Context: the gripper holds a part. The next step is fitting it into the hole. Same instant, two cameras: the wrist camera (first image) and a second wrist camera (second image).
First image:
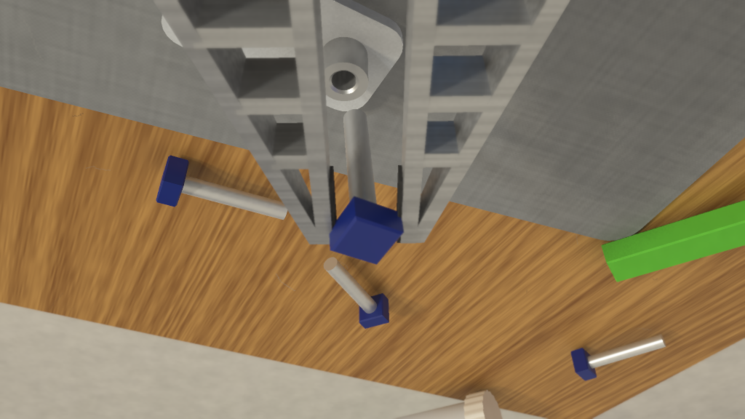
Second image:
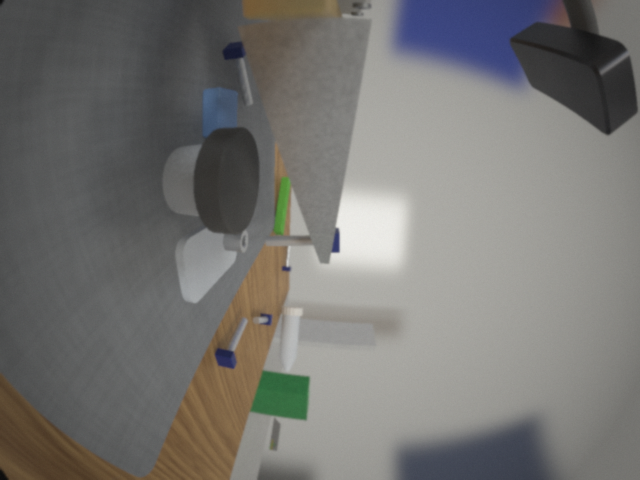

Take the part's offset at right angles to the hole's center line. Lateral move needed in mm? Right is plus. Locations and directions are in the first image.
-2.9 mm
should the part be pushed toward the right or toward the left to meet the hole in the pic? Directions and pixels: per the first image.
toward the left
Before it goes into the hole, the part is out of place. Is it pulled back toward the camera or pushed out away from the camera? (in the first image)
Pushed out
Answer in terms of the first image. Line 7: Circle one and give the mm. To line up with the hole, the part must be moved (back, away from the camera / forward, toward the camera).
Forward, toward the camera, 1.1 mm
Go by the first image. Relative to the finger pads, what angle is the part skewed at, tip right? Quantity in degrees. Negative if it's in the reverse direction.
-3
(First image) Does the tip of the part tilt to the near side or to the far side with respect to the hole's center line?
Far side
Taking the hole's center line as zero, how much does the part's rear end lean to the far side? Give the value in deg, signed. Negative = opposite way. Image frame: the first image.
-5
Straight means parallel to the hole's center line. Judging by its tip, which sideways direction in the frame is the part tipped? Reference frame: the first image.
Left
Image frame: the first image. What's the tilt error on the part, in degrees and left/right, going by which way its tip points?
3° left
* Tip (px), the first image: (355, 118)
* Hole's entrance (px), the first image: (343, 82)
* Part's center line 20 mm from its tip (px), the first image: (360, 173)
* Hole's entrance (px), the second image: (244, 241)
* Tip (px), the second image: (266, 241)
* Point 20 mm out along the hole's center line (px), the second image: (278, 244)
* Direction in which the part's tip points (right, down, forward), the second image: [-1.00, 0.02, 0.03]
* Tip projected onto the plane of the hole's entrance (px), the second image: (246, 239)
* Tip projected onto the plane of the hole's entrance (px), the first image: (355, 85)
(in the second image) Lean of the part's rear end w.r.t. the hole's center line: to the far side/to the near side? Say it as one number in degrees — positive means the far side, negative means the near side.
-1
